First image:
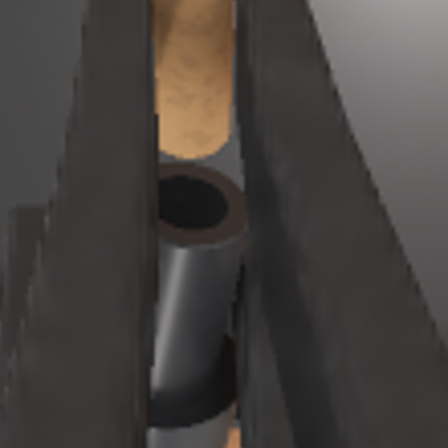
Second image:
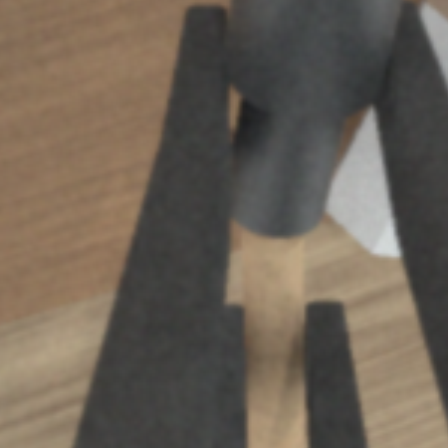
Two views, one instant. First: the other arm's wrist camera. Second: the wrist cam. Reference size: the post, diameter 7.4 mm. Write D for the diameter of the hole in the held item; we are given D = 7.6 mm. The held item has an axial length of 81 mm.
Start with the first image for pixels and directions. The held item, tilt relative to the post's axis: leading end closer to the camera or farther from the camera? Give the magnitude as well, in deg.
farther, 9°
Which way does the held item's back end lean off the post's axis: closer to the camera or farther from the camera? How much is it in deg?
closer, 9°
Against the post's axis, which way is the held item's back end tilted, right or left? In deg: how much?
left, 8°
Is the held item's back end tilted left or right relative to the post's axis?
left
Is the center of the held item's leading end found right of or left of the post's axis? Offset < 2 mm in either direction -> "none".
none
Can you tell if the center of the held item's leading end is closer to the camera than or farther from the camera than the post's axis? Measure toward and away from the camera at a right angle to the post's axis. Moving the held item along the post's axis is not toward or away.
closer
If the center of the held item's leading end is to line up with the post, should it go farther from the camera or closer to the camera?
farther
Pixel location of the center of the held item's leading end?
[187, 202]
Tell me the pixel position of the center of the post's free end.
[189, 134]
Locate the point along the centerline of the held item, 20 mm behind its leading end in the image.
[155, 355]
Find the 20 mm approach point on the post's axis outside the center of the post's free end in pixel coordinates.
[186, 271]
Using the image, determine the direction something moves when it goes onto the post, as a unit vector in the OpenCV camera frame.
[0.02, -0.69, -0.72]
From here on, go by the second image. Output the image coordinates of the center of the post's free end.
[272, 228]
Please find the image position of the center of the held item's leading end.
[274, 202]
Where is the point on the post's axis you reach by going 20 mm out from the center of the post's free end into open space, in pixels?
[270, 87]
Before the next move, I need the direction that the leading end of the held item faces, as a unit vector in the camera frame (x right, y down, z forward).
[-0.16, 0.78, 0.60]
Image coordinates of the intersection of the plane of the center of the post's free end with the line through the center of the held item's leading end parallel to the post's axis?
[274, 243]
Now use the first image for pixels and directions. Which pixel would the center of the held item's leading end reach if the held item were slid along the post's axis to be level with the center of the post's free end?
[188, 159]
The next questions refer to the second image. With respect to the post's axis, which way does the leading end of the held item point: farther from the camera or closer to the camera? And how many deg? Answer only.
farther, 9°
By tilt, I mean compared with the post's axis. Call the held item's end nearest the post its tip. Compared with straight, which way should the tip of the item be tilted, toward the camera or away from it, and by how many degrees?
Toward the camera, 9°
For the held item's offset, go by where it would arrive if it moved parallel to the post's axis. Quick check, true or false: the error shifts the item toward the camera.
True
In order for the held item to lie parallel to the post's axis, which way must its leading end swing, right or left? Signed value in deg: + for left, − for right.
-9
